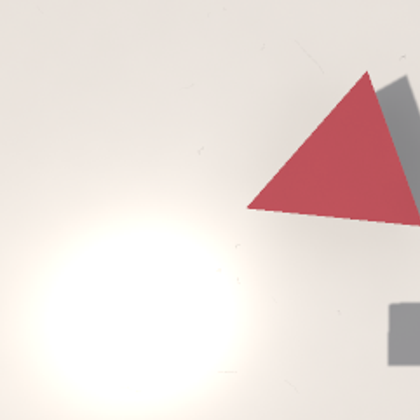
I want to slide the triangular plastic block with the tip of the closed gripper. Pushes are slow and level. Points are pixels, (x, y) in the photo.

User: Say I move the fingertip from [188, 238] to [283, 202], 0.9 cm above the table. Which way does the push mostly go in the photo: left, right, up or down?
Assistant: right

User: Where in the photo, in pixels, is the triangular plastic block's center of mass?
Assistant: [345, 174]

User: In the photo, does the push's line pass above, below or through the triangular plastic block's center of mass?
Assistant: Through it

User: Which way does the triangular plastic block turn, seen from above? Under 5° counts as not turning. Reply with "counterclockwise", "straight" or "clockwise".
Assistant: straight
